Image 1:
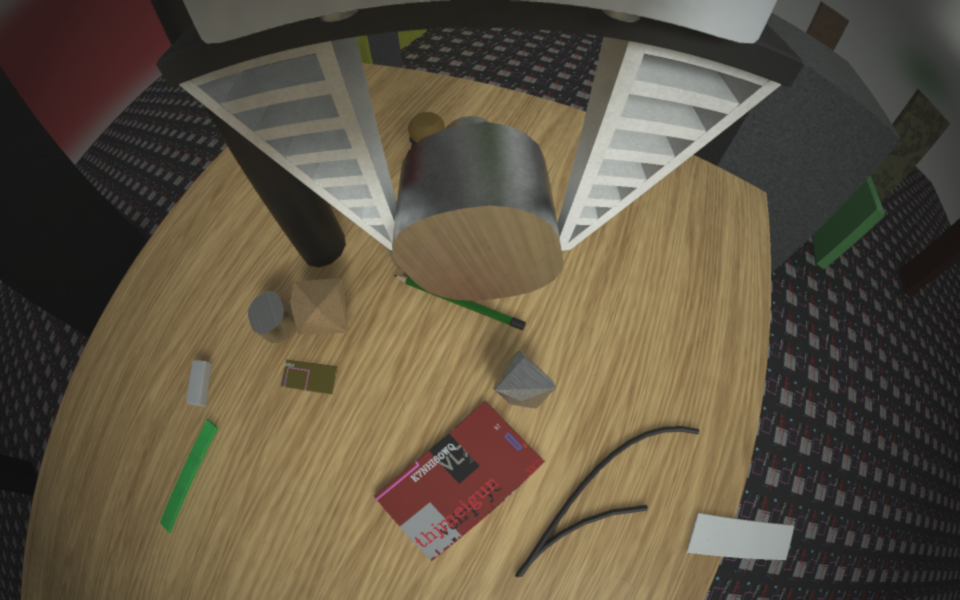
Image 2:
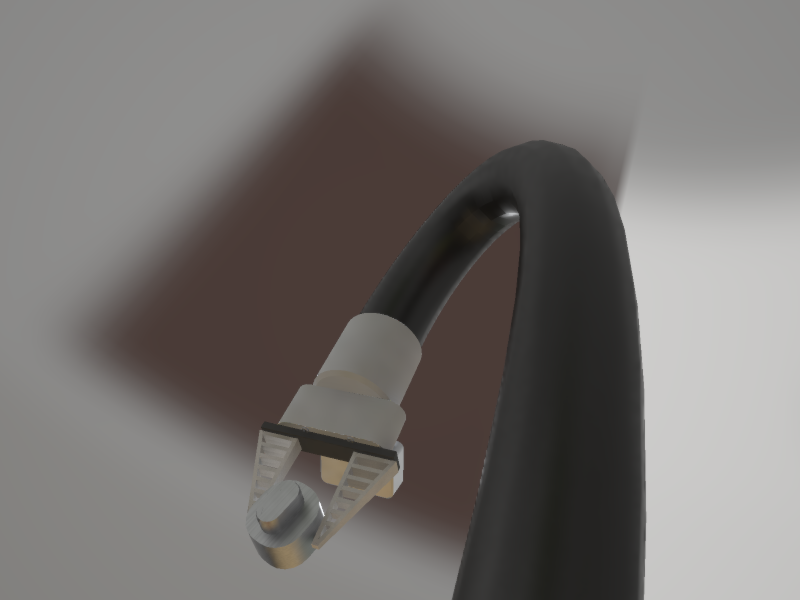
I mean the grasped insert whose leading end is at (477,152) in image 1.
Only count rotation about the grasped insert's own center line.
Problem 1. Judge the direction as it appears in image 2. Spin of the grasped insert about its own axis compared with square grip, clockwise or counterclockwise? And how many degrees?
clockwise, 17°
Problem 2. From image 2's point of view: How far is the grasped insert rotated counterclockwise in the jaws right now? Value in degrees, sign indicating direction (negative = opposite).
-17
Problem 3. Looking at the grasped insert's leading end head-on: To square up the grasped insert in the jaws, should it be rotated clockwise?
no
